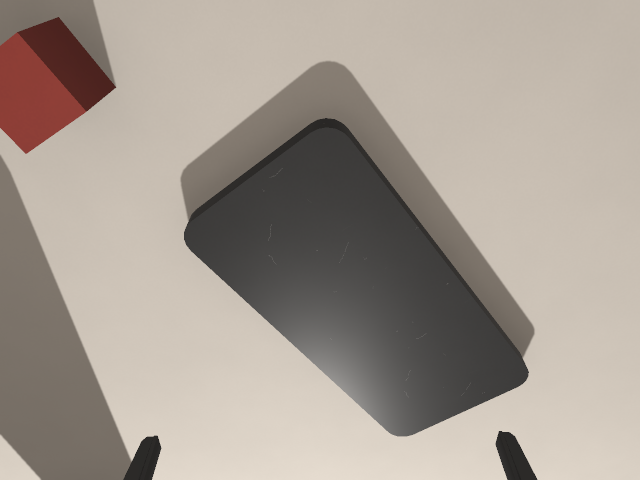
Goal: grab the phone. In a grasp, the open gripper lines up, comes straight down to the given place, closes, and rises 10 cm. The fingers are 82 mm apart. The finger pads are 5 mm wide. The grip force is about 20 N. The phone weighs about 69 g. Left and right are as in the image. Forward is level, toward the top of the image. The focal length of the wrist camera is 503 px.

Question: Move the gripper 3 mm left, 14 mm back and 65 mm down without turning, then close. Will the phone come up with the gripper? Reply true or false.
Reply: false

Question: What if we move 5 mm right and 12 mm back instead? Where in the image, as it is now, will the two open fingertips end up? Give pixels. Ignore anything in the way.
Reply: [189, 470] and [509, 466]

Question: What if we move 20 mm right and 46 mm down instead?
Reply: [260, 316] and [516, 313]

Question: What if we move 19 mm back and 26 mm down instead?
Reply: [192, 408] and [460, 404]

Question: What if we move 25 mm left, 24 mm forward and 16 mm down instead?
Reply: [57, 321] and [391, 316]

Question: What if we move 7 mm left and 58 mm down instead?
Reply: [186, 292] and [426, 288]
